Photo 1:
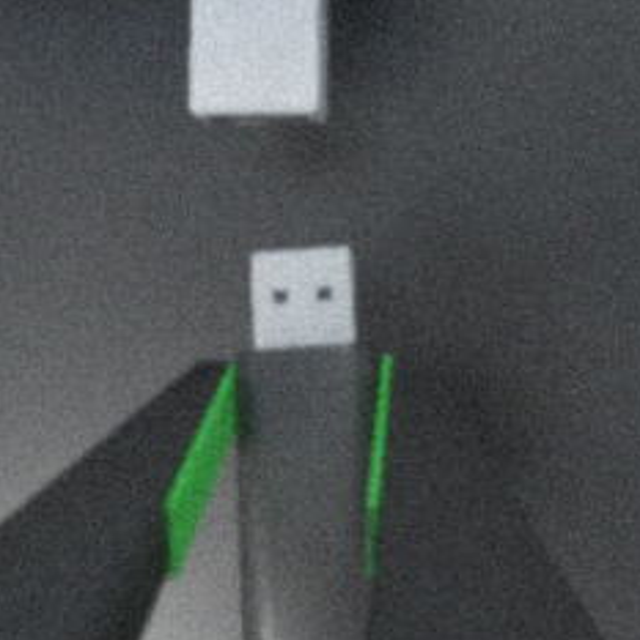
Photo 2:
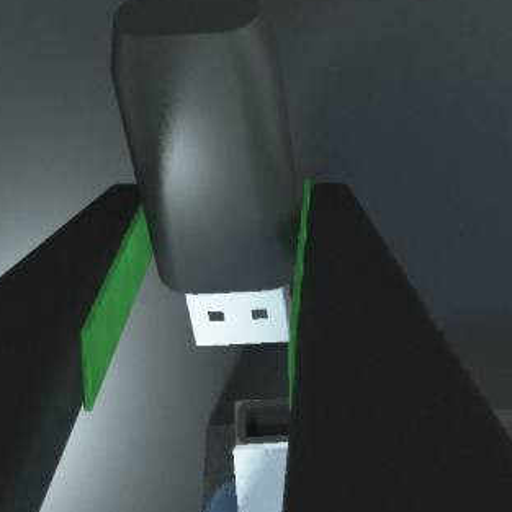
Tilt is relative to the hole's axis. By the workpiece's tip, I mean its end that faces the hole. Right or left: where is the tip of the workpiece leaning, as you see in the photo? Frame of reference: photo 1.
left
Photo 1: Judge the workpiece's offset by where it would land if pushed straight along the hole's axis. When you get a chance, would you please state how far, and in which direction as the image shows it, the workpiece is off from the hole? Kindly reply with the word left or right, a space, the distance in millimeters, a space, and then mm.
right 5 mm
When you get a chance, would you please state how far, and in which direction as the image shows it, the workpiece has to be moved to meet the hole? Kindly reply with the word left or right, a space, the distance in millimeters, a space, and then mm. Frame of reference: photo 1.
left 5 mm
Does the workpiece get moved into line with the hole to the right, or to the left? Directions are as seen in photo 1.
left
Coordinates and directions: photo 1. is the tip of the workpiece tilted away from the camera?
yes
